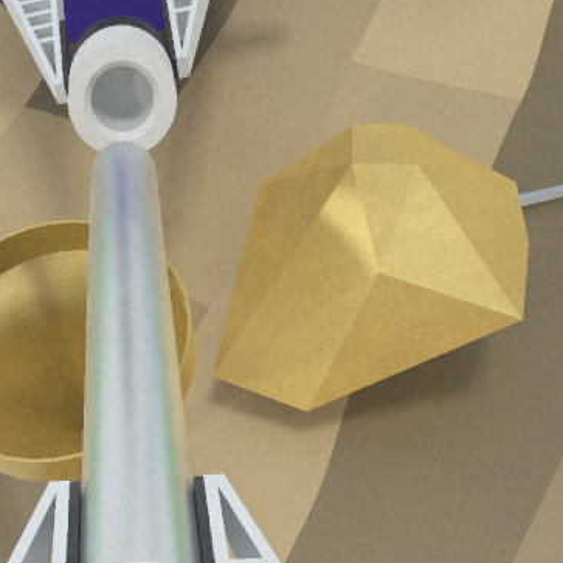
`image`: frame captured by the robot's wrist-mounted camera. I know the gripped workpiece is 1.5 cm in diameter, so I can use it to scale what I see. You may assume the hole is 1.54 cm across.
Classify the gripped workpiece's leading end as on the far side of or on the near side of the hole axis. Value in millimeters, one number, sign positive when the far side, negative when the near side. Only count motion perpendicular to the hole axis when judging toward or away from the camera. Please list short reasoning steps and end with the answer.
Tip at (123, 174), hole at (122, 101)
Gap along the axis ≈ 25.3 mm
Pushed straight in, it lands at (121, 133)
Its miss has a component of 31.7 px to the far side
Scale that way ≈ 4.22 px/mm
Offset = 31.7 / 4.22 = 7.5 mm
=> 7.5
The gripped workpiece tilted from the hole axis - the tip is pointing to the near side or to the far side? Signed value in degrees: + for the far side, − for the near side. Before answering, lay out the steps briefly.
If it were straight, the gripped workpiece would be seen about 22° from end-on
It's seen about 20° from end-on
Its tail end leans 22 - 20 = 2° to the near side, so its tip points to the far side
=> 2
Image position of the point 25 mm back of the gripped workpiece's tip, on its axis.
(125, 219)
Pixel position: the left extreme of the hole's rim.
(90, 103)
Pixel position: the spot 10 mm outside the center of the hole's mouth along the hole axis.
(123, 116)
